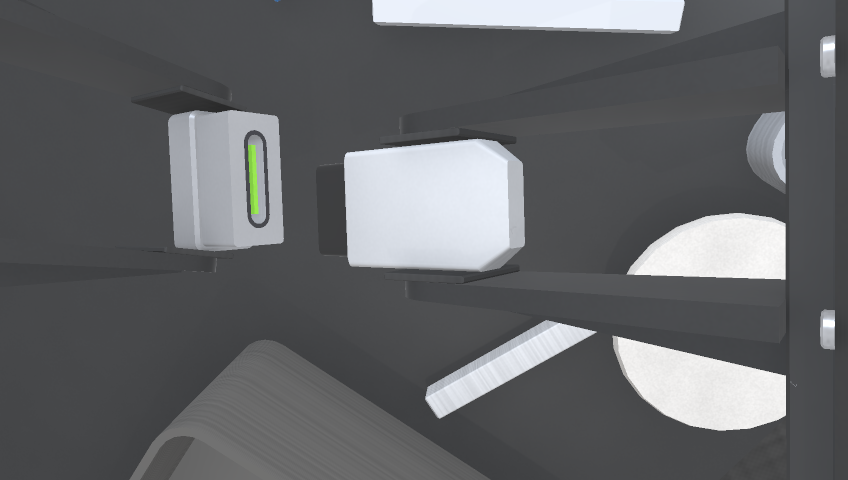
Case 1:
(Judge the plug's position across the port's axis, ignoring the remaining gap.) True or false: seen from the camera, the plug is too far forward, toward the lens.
False
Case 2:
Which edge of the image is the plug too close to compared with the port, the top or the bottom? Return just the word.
bottom
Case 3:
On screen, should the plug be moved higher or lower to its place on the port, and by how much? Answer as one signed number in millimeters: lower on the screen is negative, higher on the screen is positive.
+9 mm
